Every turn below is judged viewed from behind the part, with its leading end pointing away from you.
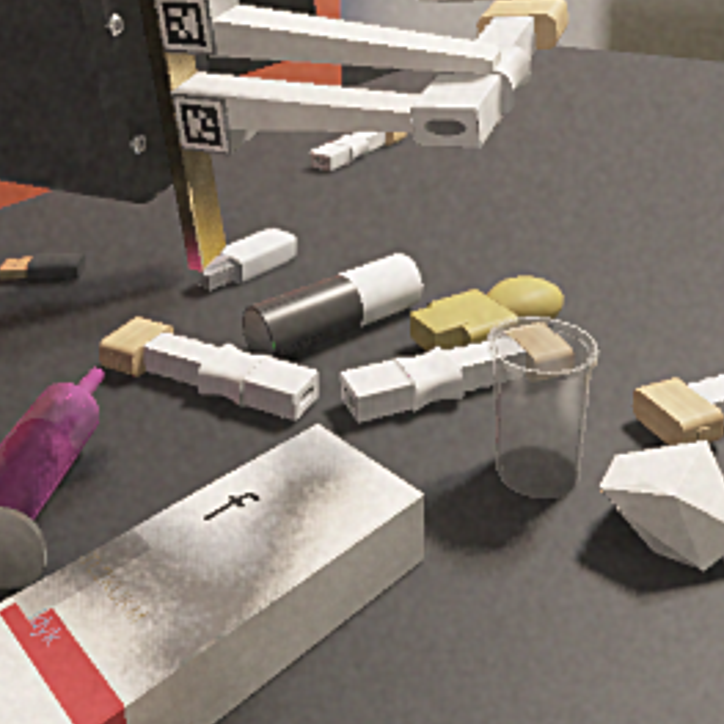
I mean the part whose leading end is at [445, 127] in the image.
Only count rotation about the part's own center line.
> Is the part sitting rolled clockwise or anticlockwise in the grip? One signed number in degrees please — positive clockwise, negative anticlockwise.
+5
